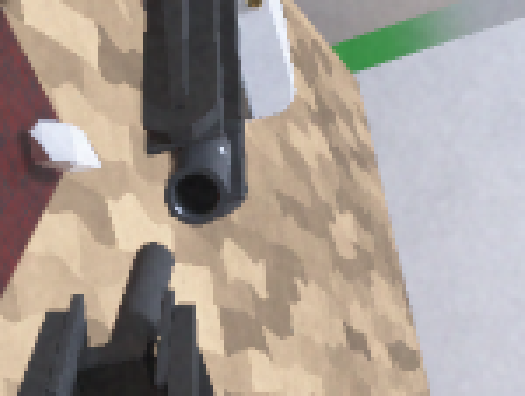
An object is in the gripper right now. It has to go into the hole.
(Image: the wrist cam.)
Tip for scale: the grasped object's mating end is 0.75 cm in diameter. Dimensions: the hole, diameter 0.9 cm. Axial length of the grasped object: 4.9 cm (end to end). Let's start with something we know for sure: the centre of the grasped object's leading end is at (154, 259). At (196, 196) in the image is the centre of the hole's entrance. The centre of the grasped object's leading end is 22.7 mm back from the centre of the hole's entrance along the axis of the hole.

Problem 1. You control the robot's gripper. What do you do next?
Move the object 5.5 mm right and 5.1 mm towards the camera. Then guide it straight in.
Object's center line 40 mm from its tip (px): (127, 363)
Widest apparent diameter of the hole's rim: 45 px
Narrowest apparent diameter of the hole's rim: 42 px
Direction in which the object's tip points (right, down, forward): [0.06, -0.45, 0.89]
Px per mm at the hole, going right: 5.0
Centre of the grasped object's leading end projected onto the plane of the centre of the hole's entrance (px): (164, 213)
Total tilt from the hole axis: 1 degree
